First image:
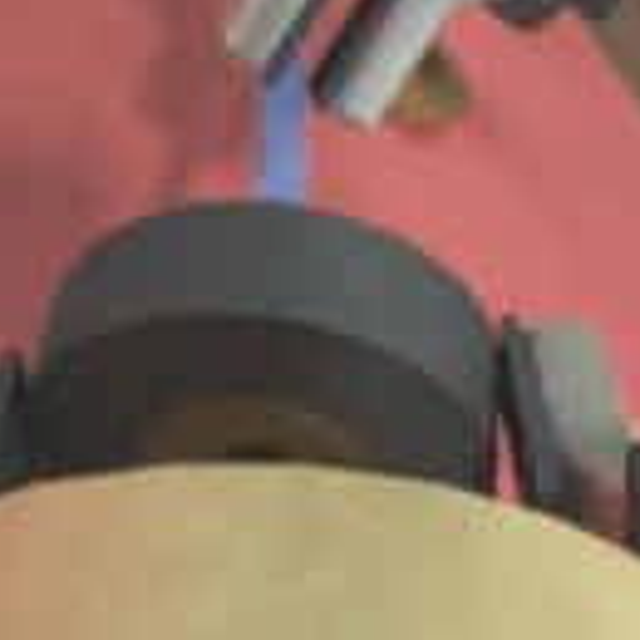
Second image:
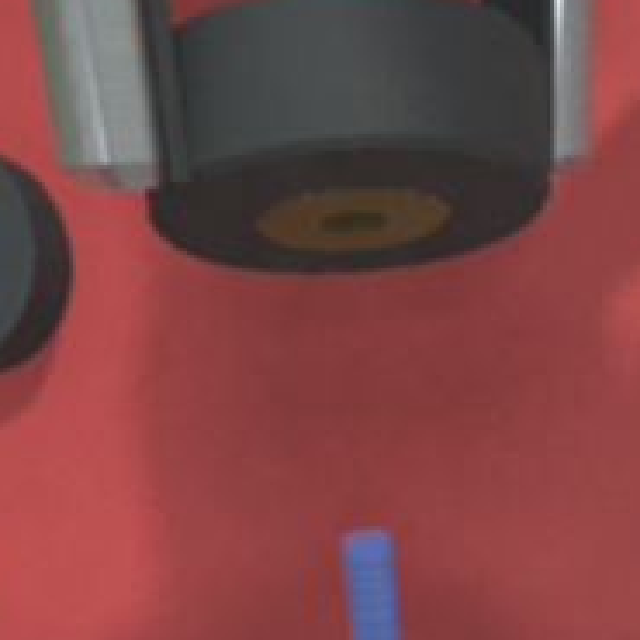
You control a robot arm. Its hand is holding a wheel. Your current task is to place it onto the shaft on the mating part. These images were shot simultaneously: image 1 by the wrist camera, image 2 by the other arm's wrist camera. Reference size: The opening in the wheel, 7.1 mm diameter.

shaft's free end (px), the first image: [281, 189]
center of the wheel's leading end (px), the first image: [275, 352]
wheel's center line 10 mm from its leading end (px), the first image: [261, 441]
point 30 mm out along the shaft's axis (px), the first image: [280, 344]
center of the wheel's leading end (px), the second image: [353, 222]
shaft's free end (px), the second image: [366, 537]
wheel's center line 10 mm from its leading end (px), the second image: [343, 122]
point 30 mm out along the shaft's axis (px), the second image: [343, 270]
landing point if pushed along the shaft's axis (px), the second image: [379, 541]
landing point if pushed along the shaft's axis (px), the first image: [277, 170]

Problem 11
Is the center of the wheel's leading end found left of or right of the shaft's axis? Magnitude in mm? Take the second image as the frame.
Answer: 1.5 mm right

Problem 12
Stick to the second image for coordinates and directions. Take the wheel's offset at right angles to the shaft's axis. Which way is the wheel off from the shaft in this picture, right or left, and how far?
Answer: Right, 1.5 mm

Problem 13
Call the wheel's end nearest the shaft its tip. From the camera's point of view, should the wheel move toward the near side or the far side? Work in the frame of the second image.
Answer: Toward the far side.

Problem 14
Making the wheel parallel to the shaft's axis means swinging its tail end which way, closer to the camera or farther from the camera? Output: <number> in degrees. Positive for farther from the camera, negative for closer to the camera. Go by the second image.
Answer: -17

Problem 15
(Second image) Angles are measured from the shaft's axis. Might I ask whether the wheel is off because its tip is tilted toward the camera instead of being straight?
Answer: Yes
